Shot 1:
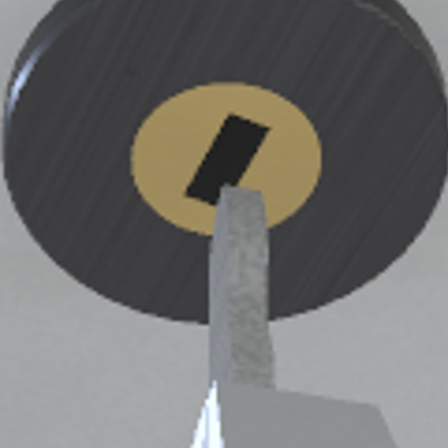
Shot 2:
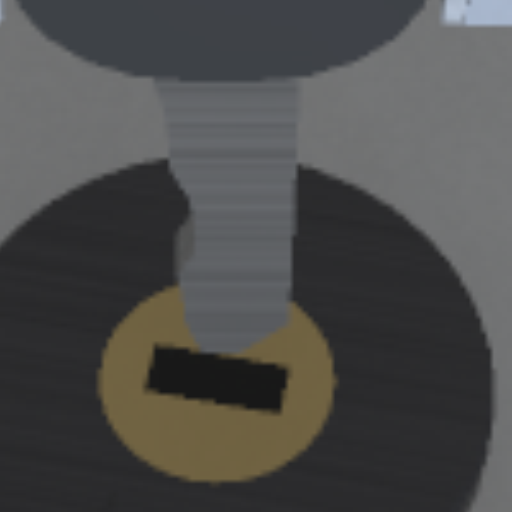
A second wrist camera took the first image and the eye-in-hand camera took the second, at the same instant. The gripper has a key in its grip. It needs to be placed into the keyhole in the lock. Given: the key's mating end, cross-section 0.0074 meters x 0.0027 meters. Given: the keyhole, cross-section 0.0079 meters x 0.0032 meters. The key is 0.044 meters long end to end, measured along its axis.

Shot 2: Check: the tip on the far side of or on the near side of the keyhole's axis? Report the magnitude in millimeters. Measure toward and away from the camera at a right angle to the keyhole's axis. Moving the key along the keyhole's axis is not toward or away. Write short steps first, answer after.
Shot 2: tip at (221, 331), keyhole at (217, 379)
Shot 1: tip at (238, 200), keyhole at (226, 161)
Let g be the gap along the axis, d the offset away from shot 2's camera, and s the offset to the right in shot 2
s ≈ 0.2 mm
In shot 2 it looks 2.7 mm out along the axis: 0.51 g + 0.86 d = 2.7
In shot 1 it looks 0.8 mm across the axis (right is positive): 0.97 d - 0.25 s = 0.8
Solving: g = 3.8 mm, d = 0.9 mm
=> Far side, 0.9 mm
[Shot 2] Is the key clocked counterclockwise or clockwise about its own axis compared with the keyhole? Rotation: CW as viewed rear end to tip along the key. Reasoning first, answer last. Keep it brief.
Across its tip, its midline runs from (201, 331) to (241, 331)
Matched to the keyhole, that would run from (201, 327) to (240, 334)
So it's rolled about 11° counterclockwise
=> Counterclockwise
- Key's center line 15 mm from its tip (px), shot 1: (242, 348)
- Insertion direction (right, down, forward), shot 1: [0.00, -0.76, 0.65]
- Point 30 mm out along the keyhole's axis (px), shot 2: (216, 48)
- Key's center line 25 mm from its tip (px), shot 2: (221, 50)
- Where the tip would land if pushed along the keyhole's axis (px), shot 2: (221, 365)
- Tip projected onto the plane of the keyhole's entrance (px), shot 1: (238, 166)
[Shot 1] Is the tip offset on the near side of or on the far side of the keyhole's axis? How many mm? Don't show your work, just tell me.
Far side, 0.5 mm
